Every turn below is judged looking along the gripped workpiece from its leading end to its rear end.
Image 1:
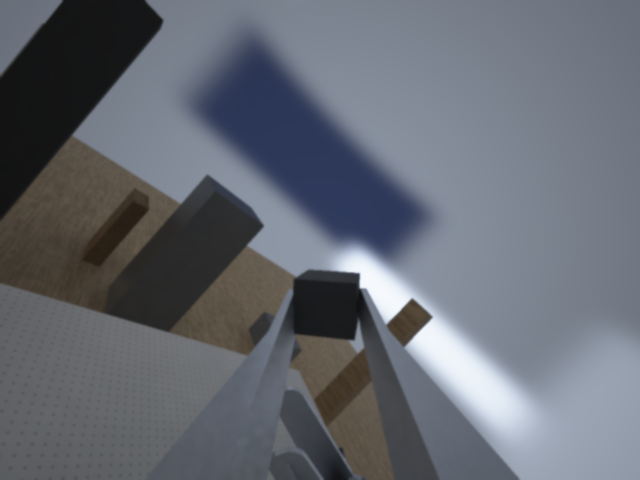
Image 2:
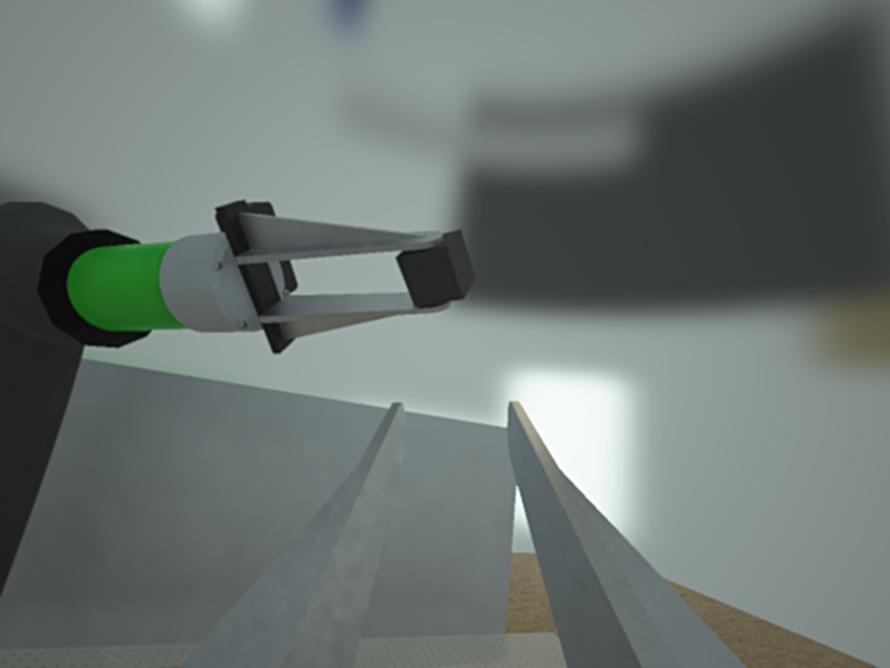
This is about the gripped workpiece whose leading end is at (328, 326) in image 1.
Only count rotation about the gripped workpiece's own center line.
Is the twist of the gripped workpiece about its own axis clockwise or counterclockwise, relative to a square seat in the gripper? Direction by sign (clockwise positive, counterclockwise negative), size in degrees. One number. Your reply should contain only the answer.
-10
